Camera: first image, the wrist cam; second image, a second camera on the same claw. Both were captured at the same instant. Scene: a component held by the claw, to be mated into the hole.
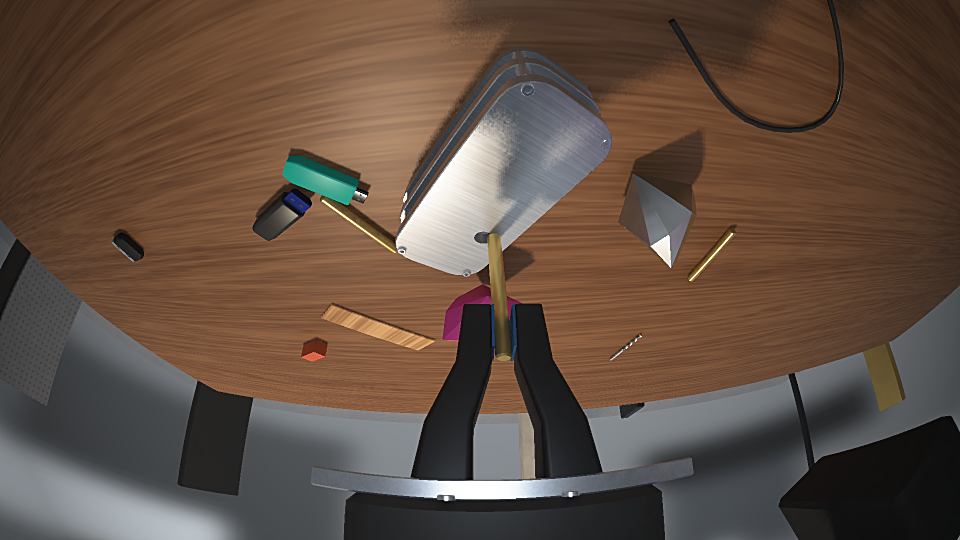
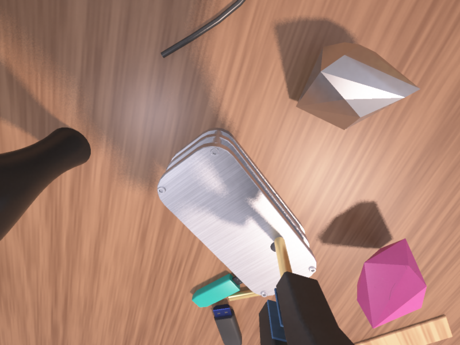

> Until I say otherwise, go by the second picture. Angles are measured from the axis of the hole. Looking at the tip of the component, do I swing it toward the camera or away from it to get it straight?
Toward
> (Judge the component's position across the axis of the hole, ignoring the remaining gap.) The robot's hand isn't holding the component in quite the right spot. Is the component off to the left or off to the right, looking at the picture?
It's off to the right.
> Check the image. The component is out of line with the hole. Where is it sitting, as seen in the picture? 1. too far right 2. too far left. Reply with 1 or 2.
1
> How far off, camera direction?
4 mm too close to the camera.
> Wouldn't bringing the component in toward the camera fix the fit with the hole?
No
